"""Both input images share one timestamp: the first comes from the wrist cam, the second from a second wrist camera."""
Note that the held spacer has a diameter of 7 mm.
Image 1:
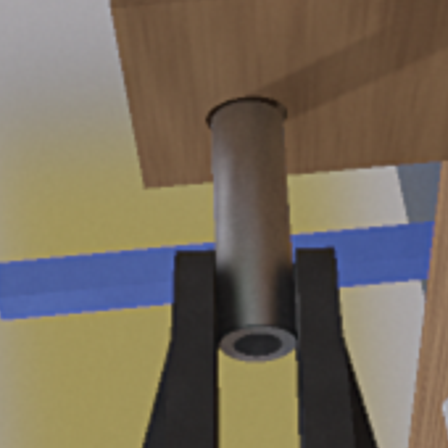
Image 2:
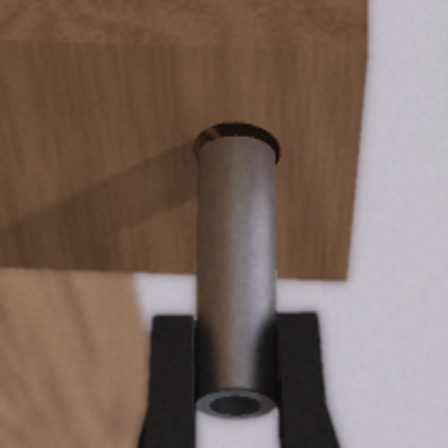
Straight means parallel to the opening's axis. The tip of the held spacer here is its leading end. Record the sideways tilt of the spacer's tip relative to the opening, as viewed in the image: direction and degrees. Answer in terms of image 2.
Left, 3.6°
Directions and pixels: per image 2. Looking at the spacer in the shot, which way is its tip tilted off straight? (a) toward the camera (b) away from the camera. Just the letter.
a
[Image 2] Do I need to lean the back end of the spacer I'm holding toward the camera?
Yes.
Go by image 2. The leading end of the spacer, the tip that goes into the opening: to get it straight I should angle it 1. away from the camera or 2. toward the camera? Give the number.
1
